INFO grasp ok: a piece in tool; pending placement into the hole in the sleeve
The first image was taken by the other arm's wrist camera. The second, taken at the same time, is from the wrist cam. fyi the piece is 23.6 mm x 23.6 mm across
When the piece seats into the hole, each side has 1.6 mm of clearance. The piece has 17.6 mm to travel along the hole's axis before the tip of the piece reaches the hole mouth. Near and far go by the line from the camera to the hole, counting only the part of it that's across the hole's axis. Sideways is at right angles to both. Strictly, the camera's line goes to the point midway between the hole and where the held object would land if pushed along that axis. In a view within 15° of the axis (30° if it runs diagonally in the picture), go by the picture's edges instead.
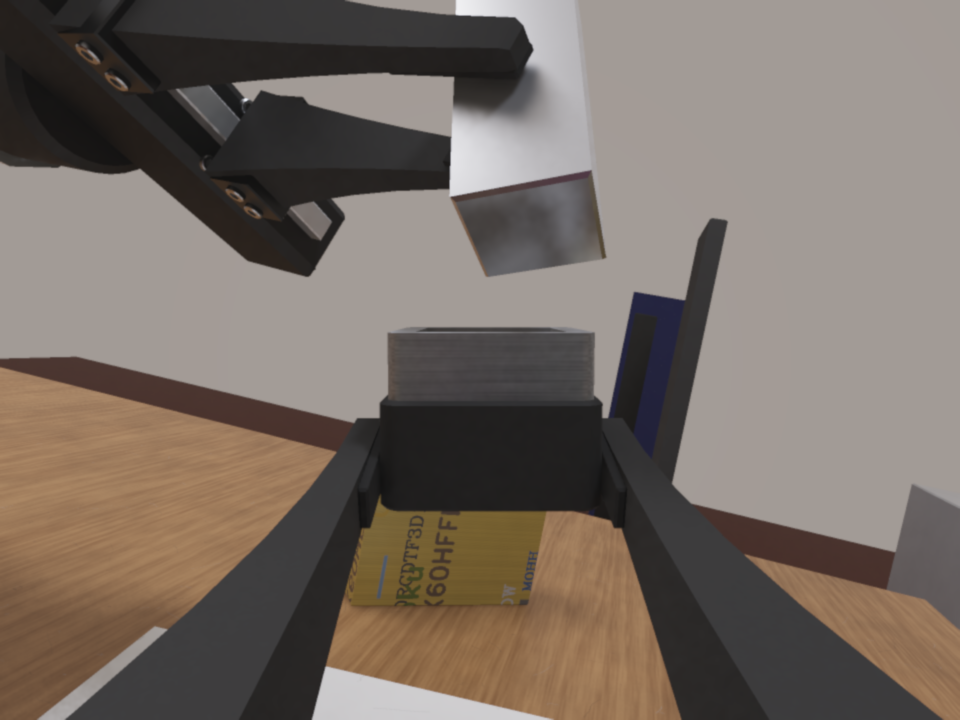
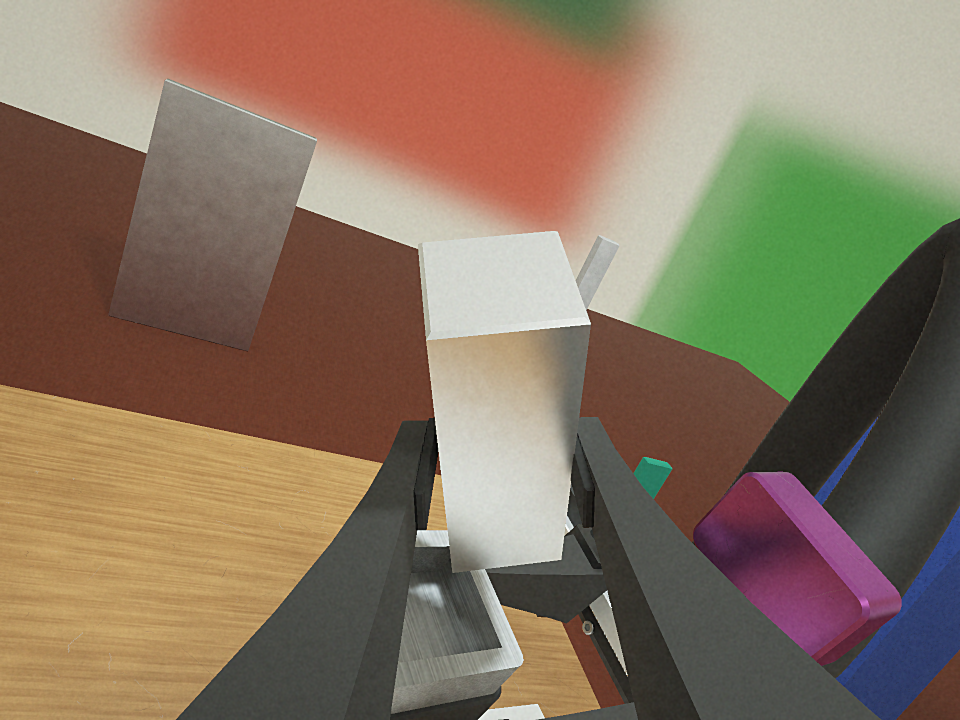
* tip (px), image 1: (533, 232)
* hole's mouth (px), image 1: (489, 329)
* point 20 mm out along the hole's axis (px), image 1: (489, 227)
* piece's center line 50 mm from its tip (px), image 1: (525, 47)
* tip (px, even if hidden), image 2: (499, 520)
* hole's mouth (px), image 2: (431, 597)
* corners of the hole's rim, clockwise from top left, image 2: (362, 548), (459, 545), (502, 647), (397, 663)
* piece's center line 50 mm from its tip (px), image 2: (498, 366)
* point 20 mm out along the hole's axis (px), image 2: (475, 542)
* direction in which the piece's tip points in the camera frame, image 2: [0.02, 0.71, 0.70]
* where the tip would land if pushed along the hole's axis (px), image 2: (463, 566)
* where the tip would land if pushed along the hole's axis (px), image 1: (532, 331)

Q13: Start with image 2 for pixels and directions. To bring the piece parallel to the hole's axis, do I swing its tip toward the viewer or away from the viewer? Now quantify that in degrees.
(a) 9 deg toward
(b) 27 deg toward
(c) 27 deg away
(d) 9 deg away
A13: b

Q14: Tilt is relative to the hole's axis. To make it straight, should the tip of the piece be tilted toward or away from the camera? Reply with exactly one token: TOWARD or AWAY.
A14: TOWARD

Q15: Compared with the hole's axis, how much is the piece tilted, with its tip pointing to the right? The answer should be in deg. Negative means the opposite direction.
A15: 19

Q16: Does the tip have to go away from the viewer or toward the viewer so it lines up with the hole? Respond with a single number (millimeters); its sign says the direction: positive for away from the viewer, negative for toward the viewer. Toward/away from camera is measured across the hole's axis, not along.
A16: -14

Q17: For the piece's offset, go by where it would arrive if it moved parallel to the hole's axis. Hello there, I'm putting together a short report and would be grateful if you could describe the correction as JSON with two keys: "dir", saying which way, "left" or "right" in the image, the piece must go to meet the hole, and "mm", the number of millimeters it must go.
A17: {"dir": "left", "mm": 1}

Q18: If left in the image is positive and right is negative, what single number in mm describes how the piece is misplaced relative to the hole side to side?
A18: -1 mm

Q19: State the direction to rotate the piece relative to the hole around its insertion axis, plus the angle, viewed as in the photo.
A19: counterclockwise, 15°

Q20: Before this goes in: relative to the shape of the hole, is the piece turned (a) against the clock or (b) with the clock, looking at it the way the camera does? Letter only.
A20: b

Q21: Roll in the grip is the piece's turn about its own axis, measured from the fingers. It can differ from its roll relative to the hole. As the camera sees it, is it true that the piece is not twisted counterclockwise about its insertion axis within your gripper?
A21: No

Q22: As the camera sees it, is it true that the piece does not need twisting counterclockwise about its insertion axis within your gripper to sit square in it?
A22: Yes
